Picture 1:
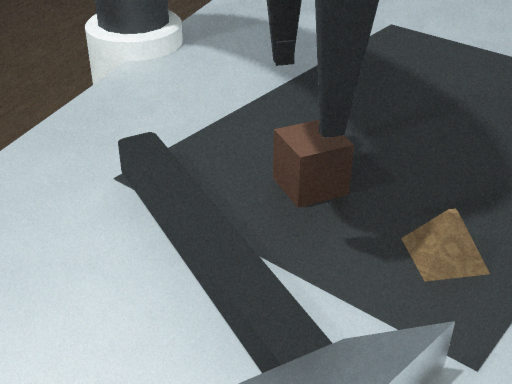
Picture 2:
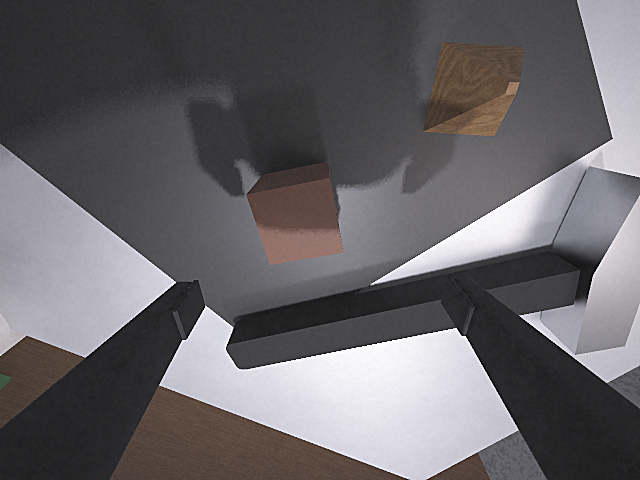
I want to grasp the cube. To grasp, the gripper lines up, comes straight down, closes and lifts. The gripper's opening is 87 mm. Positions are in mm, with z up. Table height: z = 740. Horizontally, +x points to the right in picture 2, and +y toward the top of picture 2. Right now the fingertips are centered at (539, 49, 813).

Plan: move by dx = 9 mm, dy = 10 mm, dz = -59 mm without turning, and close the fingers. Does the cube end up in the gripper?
Yes
